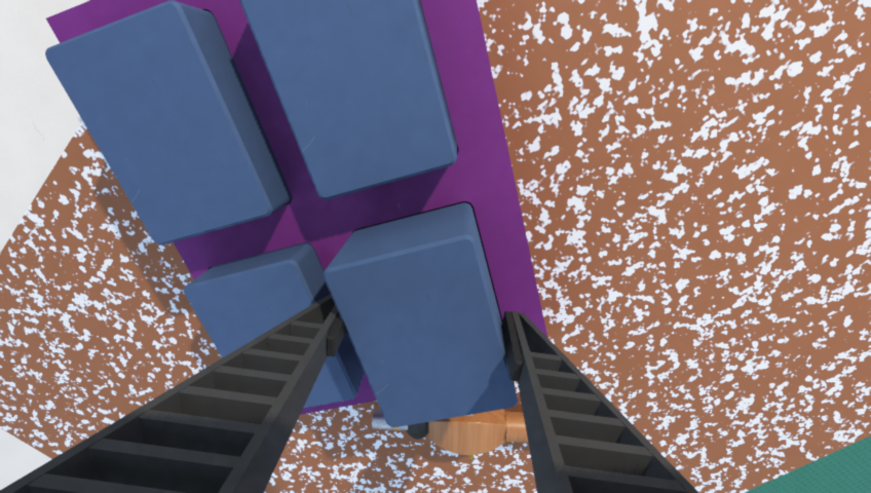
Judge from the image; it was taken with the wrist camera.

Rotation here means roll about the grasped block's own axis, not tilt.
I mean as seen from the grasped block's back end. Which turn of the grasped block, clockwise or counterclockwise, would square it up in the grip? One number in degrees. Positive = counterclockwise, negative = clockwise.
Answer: -23
